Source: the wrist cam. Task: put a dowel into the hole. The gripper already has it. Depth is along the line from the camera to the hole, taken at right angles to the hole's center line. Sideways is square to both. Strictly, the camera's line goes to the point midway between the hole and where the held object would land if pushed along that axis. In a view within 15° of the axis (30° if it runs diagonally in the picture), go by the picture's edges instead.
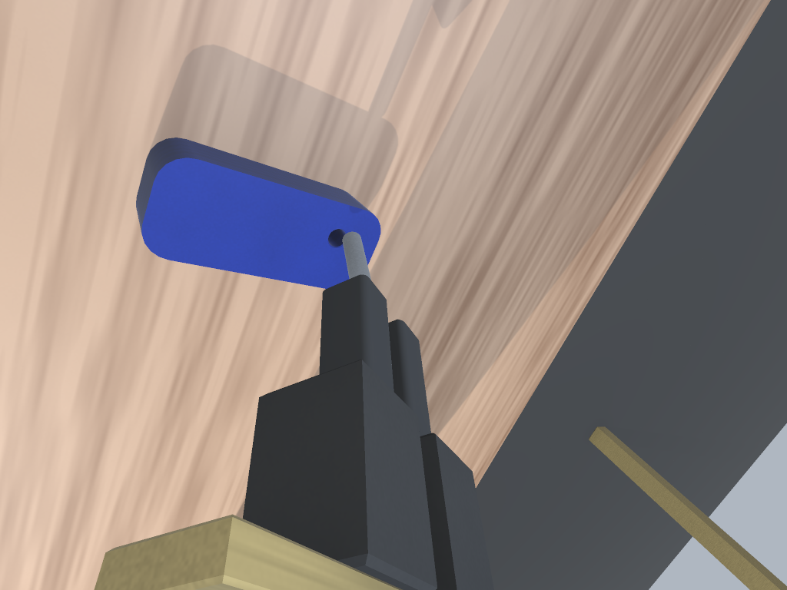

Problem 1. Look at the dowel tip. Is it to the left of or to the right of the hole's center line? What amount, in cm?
0.30 cm right

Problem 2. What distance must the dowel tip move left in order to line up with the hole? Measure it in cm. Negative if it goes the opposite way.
+0.30
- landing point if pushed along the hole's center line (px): x=342, y=230
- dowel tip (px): x=351, y=239
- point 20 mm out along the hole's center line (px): x=362, y=264

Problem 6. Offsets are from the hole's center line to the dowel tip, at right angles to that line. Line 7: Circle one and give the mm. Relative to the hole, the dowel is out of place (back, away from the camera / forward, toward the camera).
Forward, toward the camera, 1.1 mm

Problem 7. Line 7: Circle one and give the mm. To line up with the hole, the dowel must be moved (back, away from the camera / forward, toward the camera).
Back, away from the camera, 1.1 mm
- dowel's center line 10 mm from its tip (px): x=355, y=257
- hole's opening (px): x=337, y=238
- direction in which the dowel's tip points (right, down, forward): [-0.17, -0.61, 0.78]

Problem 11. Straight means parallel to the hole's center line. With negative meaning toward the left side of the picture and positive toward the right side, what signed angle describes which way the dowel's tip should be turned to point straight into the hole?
-17°
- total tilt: 18 deg
